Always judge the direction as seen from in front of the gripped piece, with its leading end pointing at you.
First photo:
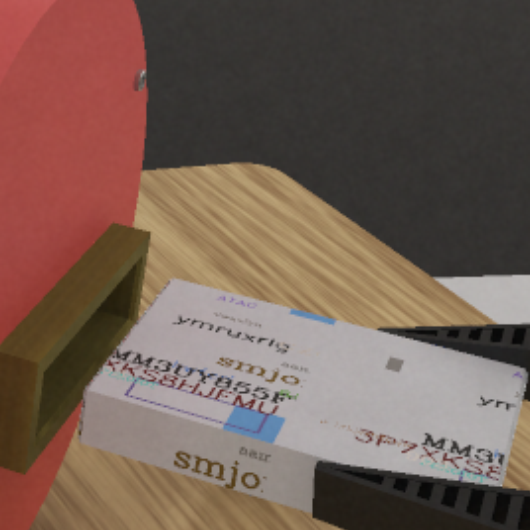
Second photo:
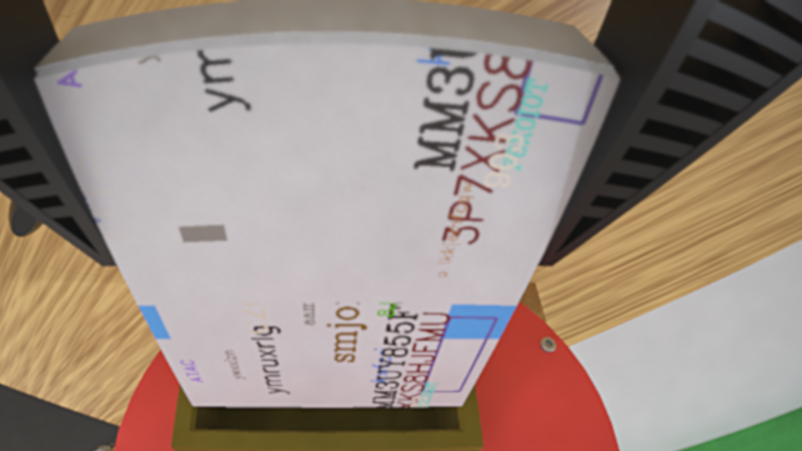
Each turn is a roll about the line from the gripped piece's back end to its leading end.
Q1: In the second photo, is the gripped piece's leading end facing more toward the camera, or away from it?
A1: away
